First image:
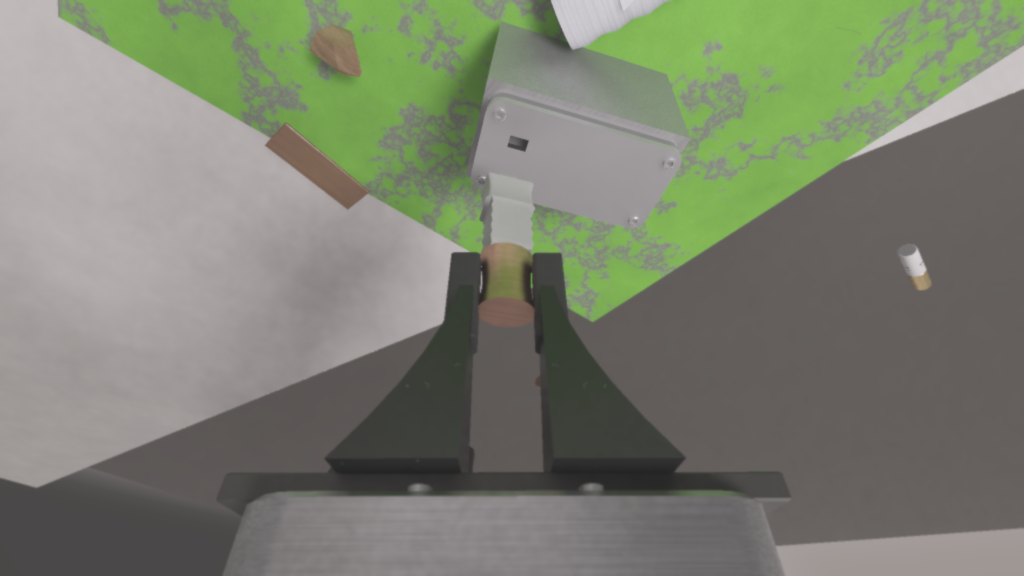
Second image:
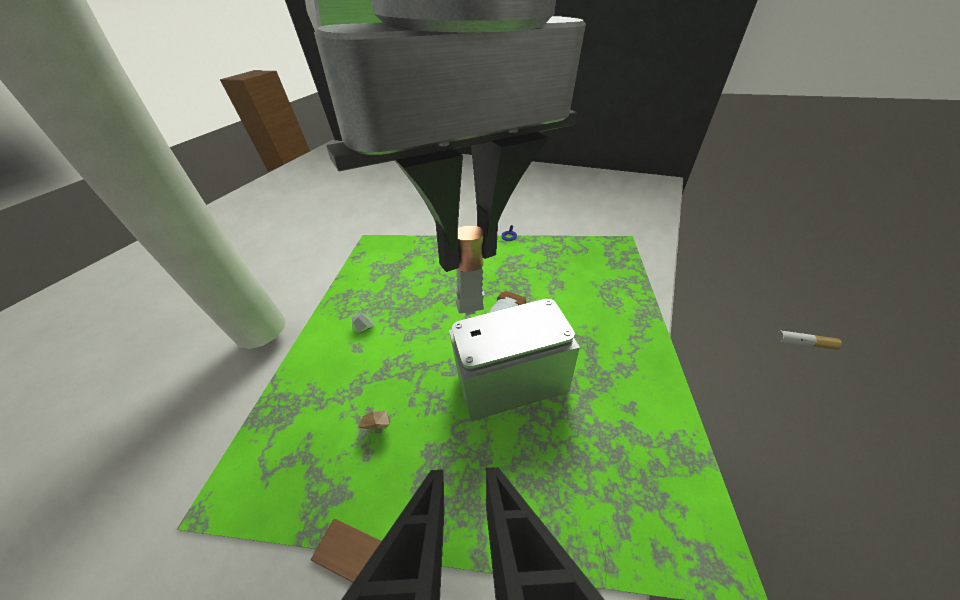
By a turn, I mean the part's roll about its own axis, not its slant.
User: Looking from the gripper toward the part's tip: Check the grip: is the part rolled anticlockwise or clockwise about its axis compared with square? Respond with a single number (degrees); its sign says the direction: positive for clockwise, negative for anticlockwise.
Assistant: 16.1
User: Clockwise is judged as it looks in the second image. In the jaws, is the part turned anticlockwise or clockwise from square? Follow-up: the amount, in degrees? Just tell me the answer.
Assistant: Clockwise, 16.1°
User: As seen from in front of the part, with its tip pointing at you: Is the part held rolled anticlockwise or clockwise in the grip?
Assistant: Anticlockwise
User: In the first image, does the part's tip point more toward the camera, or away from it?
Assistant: Away
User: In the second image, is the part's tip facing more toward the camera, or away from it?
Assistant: Away
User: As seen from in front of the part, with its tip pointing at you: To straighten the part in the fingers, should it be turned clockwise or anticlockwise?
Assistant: Clockwise
